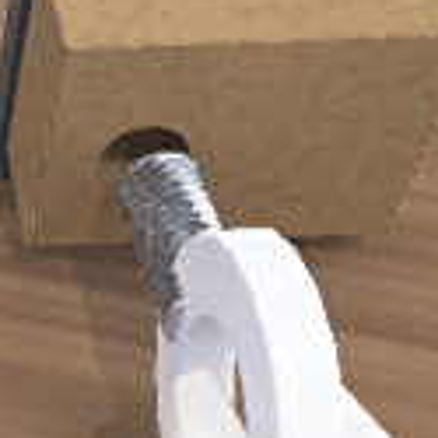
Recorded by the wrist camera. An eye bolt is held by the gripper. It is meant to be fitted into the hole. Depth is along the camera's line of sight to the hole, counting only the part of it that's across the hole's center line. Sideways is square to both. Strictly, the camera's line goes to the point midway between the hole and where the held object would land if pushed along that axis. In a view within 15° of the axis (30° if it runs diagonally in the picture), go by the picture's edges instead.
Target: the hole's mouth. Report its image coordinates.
x=142, y=159
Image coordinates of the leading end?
x=157, y=180
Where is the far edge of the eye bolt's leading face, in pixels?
x=164, y=205
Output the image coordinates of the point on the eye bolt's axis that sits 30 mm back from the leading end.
x=225, y=373
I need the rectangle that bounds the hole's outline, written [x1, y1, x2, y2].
[97, 126, 189, 190]
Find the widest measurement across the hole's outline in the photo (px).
94 px
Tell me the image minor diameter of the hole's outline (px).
60 px
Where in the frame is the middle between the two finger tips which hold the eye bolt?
x=245, y=388
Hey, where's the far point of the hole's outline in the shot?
x=150, y=187
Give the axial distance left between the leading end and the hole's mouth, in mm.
2.8 mm
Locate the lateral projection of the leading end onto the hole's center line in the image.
x=147, y=176
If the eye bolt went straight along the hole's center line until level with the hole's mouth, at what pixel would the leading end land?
x=153, y=163
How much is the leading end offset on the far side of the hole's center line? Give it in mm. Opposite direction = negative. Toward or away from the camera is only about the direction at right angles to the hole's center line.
1.2
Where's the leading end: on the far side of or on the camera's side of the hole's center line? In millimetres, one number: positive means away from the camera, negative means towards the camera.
1.2
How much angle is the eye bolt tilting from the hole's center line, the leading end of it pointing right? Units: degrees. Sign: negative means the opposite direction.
-3
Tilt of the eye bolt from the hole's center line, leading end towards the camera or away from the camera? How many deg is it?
Away, 3°
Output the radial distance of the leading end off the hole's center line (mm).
1.6 mm
